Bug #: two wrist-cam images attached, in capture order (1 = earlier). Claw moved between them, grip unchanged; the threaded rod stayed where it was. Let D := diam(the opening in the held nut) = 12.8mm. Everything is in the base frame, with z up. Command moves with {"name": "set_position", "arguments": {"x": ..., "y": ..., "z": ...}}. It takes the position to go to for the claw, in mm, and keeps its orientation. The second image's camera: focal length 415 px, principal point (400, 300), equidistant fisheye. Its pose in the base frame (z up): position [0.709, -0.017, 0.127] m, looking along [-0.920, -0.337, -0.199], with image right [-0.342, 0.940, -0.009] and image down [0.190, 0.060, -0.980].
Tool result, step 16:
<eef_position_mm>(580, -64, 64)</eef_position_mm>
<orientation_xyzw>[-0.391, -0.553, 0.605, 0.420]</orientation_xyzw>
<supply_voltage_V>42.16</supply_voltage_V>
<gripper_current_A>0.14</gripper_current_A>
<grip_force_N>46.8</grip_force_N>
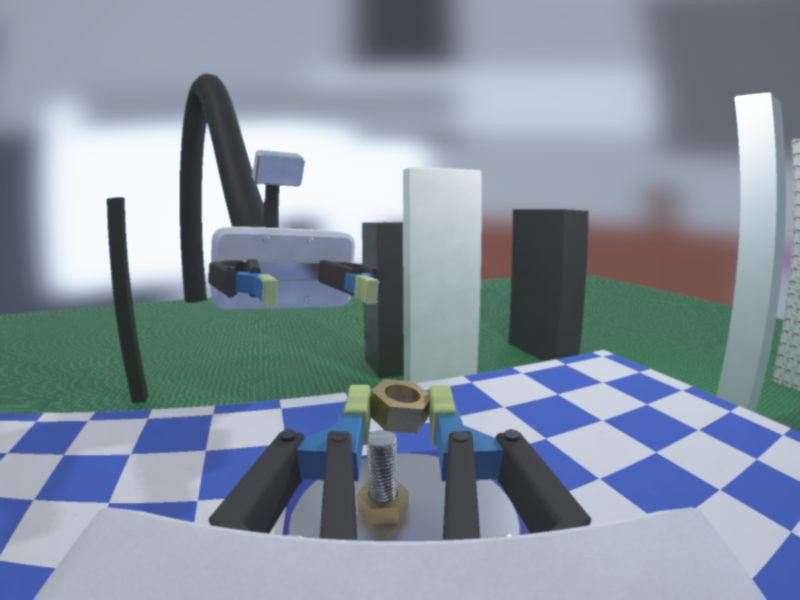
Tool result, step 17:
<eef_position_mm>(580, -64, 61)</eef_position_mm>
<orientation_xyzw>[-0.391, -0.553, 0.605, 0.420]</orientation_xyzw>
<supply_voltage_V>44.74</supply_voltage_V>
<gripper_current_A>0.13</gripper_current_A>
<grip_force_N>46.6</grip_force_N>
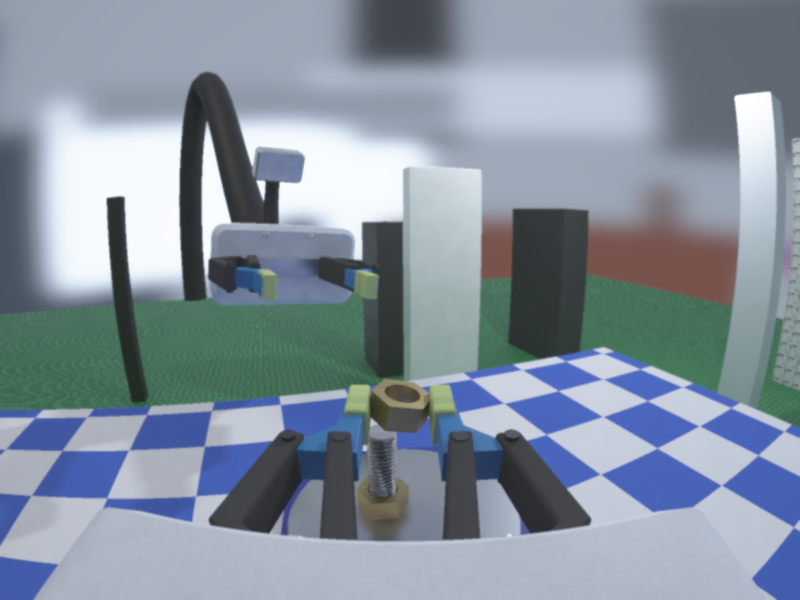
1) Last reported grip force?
46.6 N
